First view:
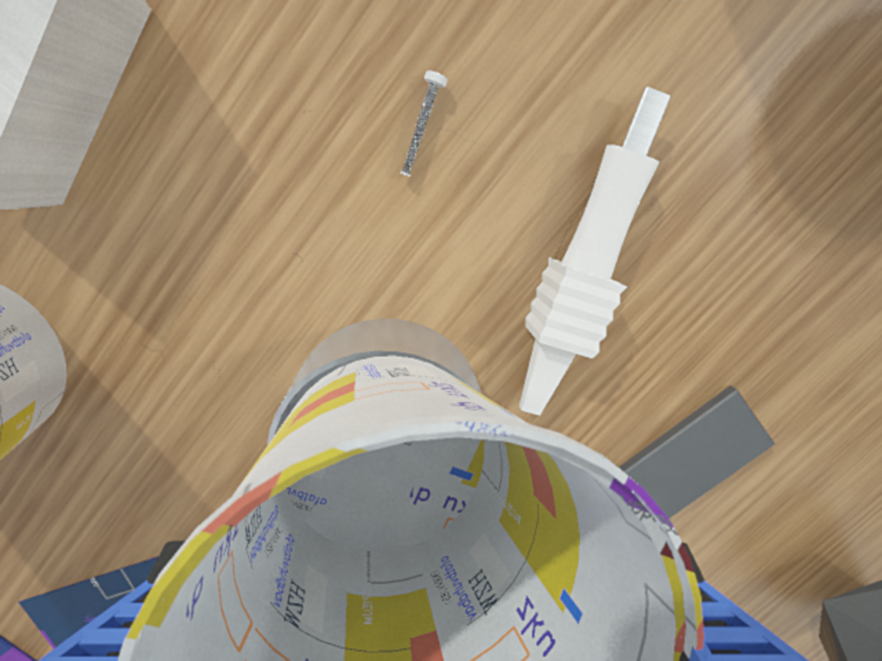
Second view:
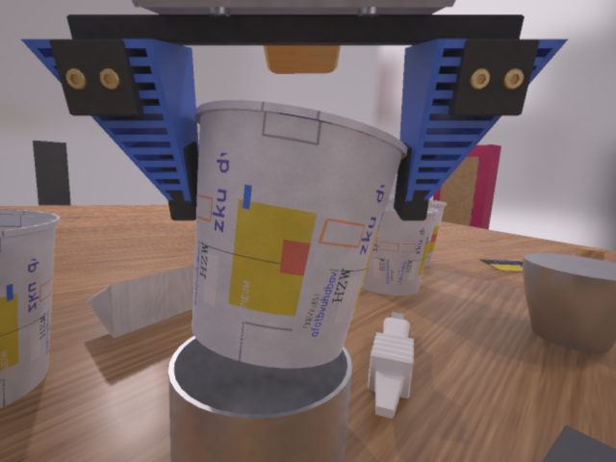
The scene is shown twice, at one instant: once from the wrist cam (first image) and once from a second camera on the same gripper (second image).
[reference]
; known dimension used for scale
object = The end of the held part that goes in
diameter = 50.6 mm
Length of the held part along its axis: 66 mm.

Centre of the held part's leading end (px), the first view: (387, 457)
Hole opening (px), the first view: (383, 458)
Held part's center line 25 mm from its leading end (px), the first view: (398, 512)
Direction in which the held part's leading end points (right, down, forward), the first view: [-0.19, -0.17, 0.97]
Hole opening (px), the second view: (263, 356)
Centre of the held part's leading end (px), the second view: (269, 332)
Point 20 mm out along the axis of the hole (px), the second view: (265, 299)
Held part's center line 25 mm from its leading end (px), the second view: (281, 261)
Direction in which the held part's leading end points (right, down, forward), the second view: [-0.18, 0.98, 0.07]
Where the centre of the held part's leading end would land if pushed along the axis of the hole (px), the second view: (268, 350)
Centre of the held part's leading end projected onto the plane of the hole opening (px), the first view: (388, 443)
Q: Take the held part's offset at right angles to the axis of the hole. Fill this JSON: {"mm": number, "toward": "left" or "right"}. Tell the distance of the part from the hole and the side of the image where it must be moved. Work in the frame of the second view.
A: {"mm": 1.6, "toward": "left"}
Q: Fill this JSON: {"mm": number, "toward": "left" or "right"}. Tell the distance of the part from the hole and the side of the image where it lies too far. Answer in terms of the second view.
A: {"mm": 1.6, "toward": "right"}
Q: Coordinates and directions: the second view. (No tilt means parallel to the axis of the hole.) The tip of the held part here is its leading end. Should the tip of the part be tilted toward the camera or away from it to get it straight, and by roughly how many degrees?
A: Away from the camera, 6°
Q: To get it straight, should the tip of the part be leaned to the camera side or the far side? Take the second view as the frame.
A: Lean it 6° to the far side.
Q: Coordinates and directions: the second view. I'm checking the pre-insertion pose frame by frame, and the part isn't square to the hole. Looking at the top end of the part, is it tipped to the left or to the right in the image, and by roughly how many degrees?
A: To the right, about 8°
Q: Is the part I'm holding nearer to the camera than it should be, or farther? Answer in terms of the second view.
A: It's farther than it should be.
